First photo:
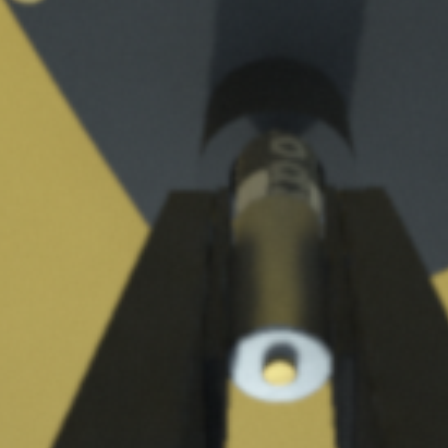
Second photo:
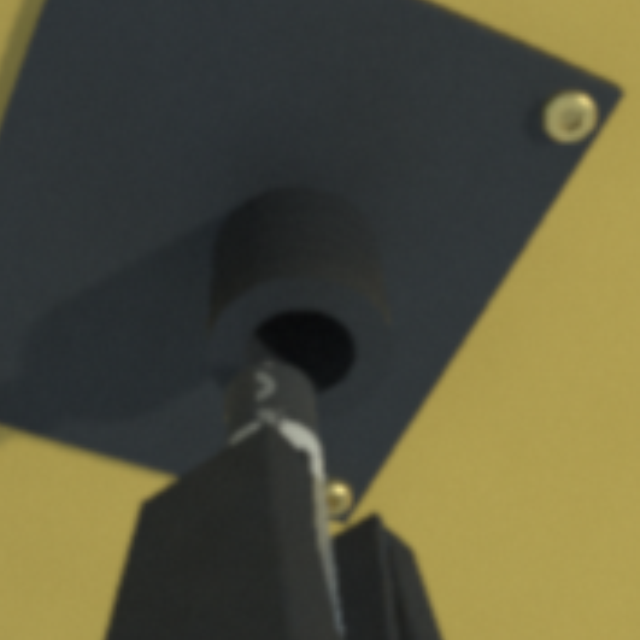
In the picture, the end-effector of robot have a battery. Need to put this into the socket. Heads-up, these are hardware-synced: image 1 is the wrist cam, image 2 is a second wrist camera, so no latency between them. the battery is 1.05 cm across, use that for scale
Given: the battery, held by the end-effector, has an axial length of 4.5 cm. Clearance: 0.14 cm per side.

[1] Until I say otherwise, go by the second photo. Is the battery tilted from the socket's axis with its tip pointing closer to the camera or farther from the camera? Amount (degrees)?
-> 1° farther

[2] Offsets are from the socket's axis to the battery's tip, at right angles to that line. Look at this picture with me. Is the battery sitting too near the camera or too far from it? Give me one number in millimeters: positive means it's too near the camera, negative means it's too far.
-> -2.9 mm

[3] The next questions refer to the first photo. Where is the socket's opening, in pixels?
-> (277, 180)

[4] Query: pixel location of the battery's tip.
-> (277, 163)

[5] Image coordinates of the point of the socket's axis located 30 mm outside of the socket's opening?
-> (278, 297)

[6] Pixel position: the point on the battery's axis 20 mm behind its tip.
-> (278, 242)

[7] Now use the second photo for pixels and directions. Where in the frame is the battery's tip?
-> (268, 396)

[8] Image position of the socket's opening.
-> (300, 353)

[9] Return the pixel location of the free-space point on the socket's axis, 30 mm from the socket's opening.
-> (310, 538)

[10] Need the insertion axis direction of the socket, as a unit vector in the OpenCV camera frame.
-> [-0.09, -0.65, 0.75]

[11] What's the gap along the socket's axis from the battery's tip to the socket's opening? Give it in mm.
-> 4.1 mm

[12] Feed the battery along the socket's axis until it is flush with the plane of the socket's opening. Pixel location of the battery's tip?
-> (268, 374)

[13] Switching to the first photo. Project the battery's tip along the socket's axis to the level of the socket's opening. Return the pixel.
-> (277, 150)
